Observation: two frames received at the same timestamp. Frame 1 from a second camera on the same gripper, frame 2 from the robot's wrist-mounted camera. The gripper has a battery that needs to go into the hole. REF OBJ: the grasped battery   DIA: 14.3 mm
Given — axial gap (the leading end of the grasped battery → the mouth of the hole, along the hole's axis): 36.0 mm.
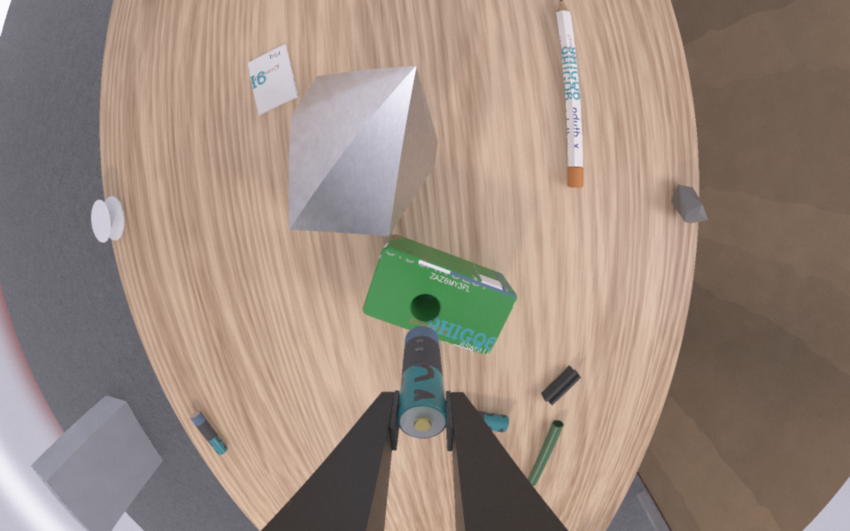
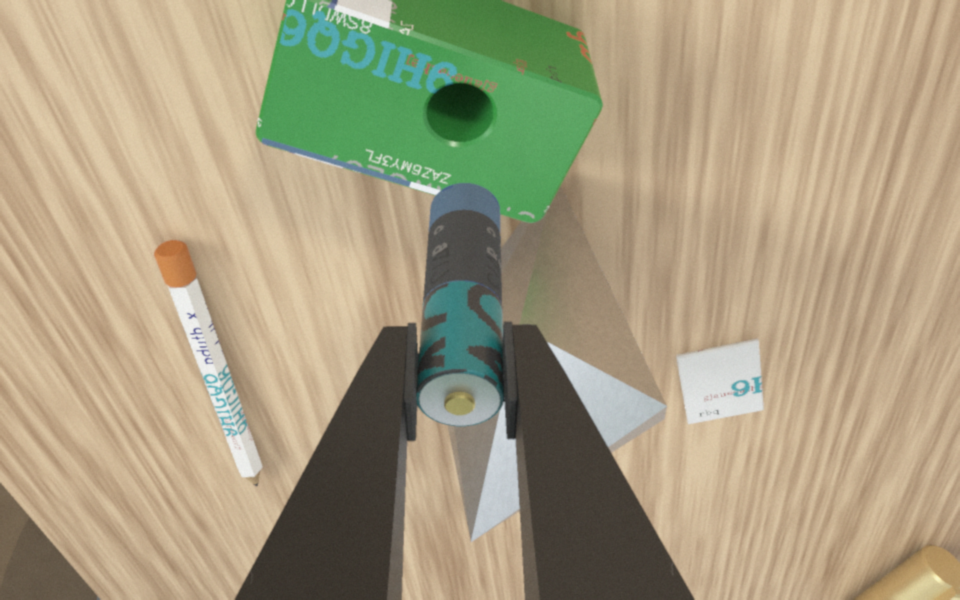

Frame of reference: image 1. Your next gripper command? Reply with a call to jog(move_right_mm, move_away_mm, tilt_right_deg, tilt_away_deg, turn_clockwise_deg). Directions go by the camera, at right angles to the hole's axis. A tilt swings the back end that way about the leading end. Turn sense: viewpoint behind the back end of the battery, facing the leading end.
jog(0.8, 0.8, -2, 0, 0)
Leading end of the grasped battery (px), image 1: [421, 340]
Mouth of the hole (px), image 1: [425, 308]
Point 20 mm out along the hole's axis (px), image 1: [424, 325]
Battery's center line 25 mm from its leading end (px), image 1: [422, 374]
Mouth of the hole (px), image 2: [460, 115]
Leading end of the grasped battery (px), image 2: [465, 210]
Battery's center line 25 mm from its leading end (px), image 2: [462, 293]
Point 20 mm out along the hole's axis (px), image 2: [460, 162]
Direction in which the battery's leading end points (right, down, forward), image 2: [0.01, -0.68, 0.73]
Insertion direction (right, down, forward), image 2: [-0.02, -0.68, 0.73]
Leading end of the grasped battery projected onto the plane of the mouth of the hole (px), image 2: [463, 118]
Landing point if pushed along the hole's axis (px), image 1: [423, 307]
